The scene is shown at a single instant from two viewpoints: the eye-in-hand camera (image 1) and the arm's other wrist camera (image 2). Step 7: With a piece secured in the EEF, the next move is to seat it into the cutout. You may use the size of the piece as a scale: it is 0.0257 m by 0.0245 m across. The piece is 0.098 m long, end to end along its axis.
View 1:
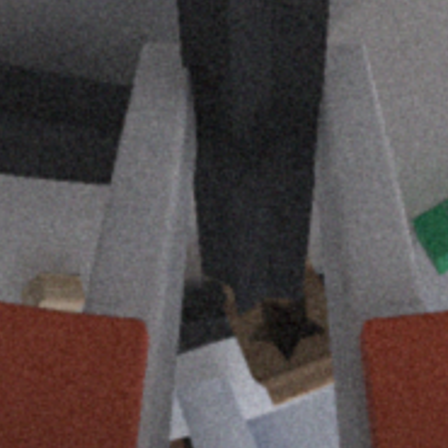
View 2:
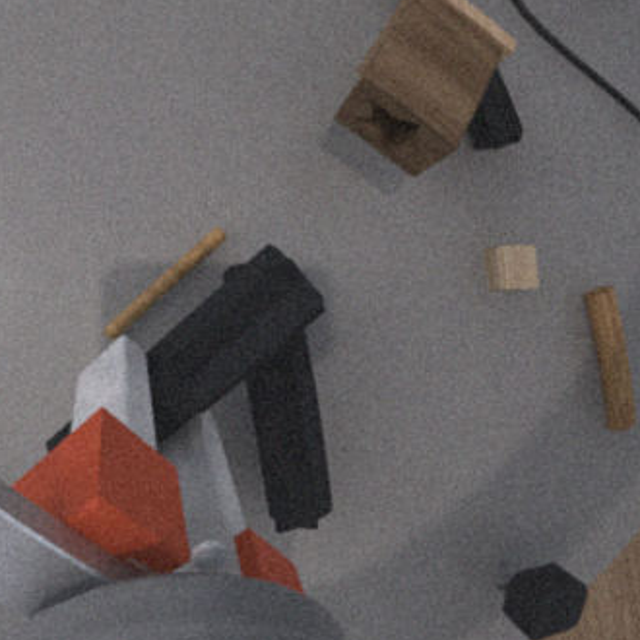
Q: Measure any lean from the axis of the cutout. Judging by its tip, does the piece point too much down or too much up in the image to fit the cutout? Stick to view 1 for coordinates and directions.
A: down
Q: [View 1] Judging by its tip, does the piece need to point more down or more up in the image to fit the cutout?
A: up
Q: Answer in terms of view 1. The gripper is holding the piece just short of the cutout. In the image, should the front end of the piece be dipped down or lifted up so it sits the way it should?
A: up
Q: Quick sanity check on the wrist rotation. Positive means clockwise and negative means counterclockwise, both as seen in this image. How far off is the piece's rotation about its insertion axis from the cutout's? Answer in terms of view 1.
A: 20°
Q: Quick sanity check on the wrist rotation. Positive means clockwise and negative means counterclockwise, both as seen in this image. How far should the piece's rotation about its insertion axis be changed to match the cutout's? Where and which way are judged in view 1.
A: -20°
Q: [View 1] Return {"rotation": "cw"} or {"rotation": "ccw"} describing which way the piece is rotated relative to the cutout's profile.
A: {"rotation": "cw"}
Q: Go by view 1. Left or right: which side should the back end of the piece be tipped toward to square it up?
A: Left
